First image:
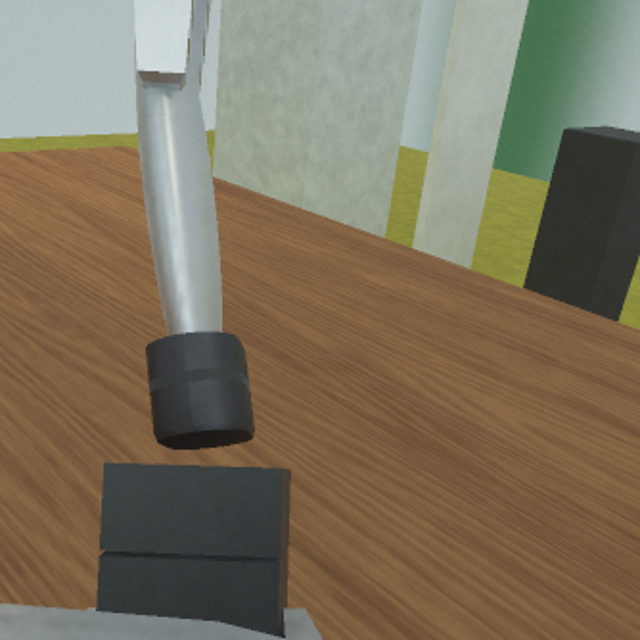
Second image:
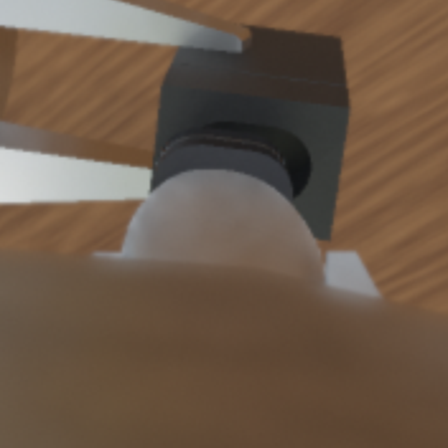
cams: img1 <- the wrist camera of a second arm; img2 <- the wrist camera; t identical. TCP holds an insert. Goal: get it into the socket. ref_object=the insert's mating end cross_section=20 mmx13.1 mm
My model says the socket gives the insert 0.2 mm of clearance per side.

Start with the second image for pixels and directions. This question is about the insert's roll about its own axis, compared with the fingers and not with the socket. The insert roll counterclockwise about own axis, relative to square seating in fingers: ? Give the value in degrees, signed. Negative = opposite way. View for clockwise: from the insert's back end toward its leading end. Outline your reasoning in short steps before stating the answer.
Across its leading end, its midline runs from [161, 162] to [281, 178]
Square in the fingers, that would run from [160, 172] to [282, 169]
So it's rolled about 9° clockwise
=> -9

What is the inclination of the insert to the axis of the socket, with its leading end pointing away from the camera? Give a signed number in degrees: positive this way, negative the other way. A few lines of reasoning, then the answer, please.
Leading end at [221, 170]
30 mm back along its center line: [223, 229]
If it were straight, that would be at [201, 264]
The difference has a component of 35.8 px closer to the camera
At about 7.35 px/mm, that's 35.8 / 7.35 = 4.9 mm
Its back end leans asin(4.9 / 30) = 9° that way, so its leading end points farther from the camera
=> +9

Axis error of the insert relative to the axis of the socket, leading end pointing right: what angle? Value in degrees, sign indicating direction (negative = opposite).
-4

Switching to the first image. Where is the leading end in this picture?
[207, 440]

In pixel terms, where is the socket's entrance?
[209, 466]

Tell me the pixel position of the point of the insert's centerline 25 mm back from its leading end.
[188, 272]

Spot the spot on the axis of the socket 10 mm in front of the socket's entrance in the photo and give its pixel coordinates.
[212, 398]

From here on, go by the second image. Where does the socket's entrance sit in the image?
[247, 164]

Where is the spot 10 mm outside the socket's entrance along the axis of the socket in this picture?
[243, 189]

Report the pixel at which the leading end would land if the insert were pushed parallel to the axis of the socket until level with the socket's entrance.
[223, 161]

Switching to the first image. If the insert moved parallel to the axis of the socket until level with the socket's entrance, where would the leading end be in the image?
[206, 466]
